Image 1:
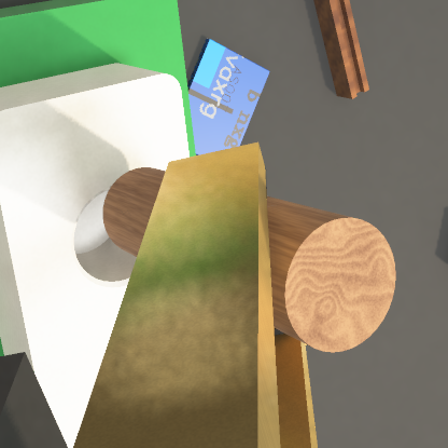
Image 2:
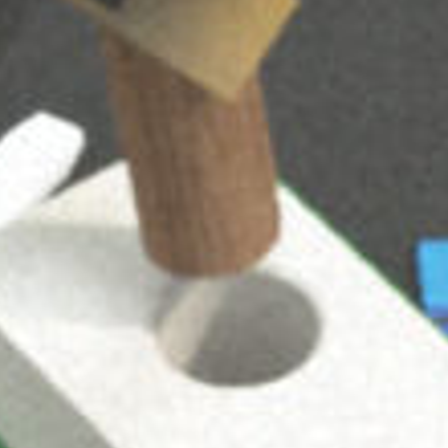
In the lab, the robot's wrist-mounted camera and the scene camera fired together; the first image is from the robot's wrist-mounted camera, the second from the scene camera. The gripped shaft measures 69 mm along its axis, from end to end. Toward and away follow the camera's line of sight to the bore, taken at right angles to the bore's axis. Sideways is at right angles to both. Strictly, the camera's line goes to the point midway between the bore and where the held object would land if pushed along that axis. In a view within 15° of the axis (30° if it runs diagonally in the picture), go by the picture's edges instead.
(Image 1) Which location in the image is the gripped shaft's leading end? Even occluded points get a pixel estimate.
x=144, y=210

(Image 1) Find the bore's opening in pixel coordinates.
x=121, y=235

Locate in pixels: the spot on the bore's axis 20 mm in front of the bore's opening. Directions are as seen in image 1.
x=165, y=262

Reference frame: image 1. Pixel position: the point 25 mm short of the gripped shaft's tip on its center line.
x=197, y=230

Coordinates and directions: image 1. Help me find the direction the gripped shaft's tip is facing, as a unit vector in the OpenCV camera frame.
[-0.47, -0.09, 0.88]

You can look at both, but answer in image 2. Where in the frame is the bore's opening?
x=236, y=322

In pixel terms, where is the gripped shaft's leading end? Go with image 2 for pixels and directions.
x=212, y=231

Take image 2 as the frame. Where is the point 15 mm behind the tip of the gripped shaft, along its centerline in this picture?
x=195, y=143

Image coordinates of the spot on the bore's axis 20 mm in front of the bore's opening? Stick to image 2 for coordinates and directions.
x=233, y=212

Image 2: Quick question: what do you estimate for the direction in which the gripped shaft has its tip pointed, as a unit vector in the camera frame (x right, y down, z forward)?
[0.19, 0.74, 0.64]

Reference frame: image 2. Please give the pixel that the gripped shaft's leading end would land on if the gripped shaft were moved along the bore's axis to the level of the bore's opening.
x=214, y=281

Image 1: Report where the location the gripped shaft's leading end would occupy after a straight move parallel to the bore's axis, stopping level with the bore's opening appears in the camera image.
x=124, y=200

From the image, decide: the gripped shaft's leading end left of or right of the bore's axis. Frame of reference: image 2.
left

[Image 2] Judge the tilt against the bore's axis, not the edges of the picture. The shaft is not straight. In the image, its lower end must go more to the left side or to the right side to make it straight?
left

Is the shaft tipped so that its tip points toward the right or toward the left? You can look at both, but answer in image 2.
Its tip points toward the right.

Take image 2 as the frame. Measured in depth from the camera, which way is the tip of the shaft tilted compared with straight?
Toward the camera

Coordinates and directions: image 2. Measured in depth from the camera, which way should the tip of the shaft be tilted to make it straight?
Away from the camera

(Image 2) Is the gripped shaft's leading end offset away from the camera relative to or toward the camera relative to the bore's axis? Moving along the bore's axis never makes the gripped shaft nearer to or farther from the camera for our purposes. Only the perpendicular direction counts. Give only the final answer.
away

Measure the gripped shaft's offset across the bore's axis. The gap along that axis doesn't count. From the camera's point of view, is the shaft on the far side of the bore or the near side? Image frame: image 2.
The far side
